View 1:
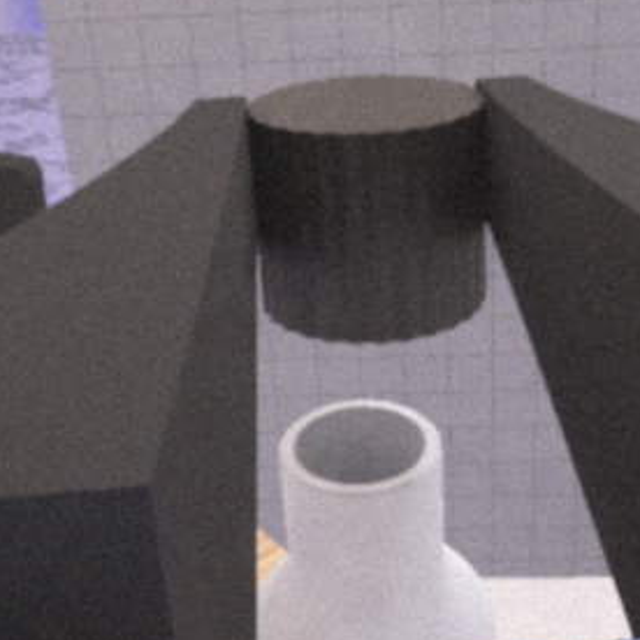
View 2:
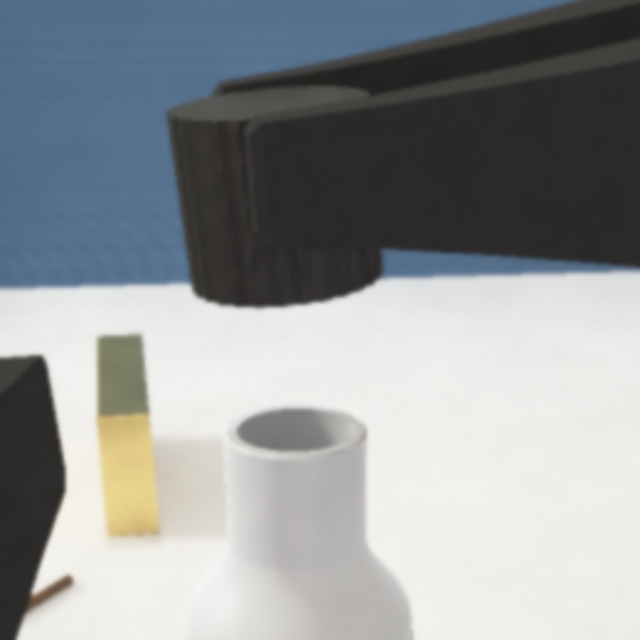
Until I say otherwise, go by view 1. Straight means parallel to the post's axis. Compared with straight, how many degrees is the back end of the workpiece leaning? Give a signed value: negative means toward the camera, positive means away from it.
+4.8°

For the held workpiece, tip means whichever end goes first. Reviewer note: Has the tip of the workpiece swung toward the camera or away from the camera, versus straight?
The tip has swung 4.8° toward the camera.

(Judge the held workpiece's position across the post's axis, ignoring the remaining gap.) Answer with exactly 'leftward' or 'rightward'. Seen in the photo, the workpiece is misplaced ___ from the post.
rightward
